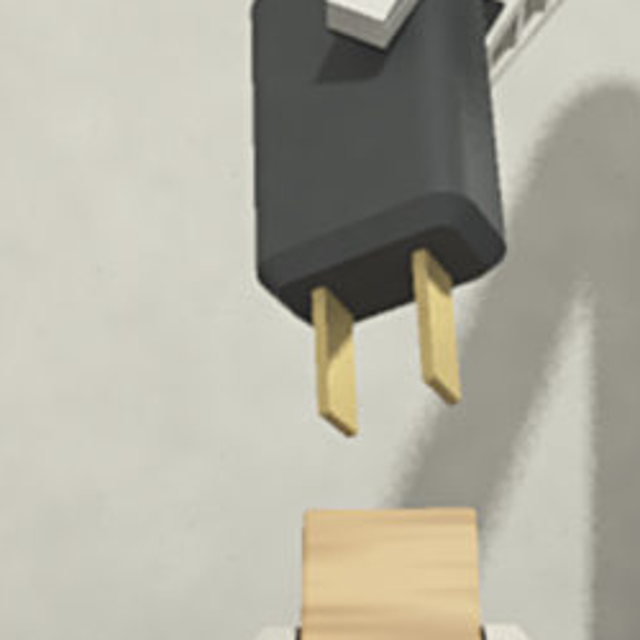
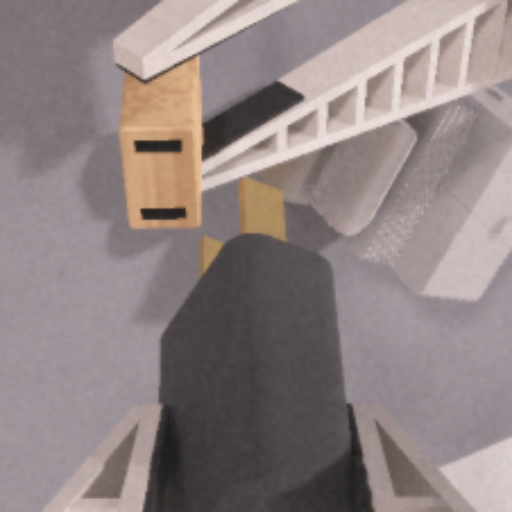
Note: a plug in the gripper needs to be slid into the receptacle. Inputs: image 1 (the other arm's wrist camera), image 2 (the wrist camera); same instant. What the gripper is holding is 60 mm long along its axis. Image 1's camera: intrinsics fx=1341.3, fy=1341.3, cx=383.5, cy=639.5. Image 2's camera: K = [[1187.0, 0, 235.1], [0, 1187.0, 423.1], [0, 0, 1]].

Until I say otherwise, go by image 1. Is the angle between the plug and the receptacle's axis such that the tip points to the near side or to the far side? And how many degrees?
Far side, 1°
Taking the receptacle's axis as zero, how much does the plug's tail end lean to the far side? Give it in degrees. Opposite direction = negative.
-1
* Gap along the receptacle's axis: 8.4 mm
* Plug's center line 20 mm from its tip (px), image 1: (379, 255)
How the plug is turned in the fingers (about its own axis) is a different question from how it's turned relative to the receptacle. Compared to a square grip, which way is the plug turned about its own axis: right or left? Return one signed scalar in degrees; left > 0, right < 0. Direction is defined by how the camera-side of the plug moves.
28
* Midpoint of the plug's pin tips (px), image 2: (240, 215)
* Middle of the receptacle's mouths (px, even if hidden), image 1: (389, 530)
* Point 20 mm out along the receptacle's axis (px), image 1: (388, 378)
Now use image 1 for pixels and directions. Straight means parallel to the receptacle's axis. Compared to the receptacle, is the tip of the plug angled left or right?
Right.
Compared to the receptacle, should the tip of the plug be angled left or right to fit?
Left.
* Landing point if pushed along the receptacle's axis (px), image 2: (239, 179)
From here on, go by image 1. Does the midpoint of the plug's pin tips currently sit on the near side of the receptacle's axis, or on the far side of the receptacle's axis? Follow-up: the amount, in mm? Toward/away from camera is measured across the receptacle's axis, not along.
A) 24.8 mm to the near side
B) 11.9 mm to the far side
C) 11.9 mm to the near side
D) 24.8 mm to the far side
C
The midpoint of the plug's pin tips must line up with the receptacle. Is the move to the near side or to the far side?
Far side
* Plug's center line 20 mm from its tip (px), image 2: (244, 315)
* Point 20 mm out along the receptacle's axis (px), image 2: (155, 270)
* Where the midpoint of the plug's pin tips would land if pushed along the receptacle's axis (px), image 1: (389, 480)
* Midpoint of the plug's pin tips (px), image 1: (389, 410)
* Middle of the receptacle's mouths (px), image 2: (161, 181)
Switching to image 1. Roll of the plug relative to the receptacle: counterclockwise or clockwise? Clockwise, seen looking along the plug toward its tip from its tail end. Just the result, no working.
Clockwise
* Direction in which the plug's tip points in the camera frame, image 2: [-0.02, -0.79, 0.61]
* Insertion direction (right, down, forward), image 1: [0.01, 0.93, -0.37]
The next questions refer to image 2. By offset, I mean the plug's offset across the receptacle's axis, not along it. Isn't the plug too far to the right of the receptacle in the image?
Yes
